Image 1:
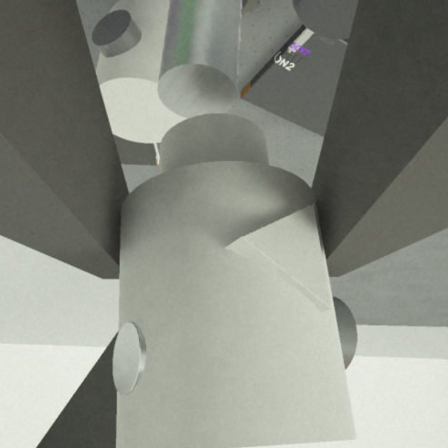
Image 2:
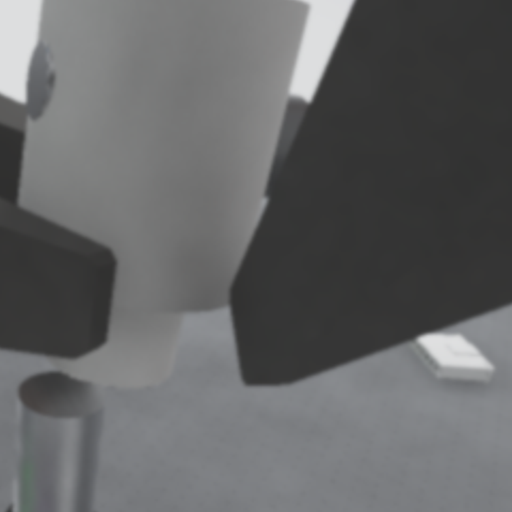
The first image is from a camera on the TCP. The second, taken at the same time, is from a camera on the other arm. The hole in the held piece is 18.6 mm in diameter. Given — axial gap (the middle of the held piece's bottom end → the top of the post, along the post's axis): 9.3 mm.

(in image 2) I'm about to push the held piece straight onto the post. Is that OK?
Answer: No. Tilt the held piece's tail end 4.0° to the left and 6.1° toward the viewer, pivoting on its leading end. Shift the held piece 8.4 mm to the left and 0.9 mm away from the viewer. Then slide it straight on.
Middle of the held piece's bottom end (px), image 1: [212, 147]
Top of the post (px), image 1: [197, 94]
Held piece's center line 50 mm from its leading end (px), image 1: [229, 364]
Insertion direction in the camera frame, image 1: [0.07, -0.92, 0.39]
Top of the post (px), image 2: [61, 393]
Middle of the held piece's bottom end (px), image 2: [106, 360]
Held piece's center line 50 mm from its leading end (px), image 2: [155, 91]
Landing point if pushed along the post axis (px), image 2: [102, 399]
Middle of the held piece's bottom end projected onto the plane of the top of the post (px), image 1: [215, 116]

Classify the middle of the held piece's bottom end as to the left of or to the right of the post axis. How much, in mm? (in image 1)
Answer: Right, 4.8 mm
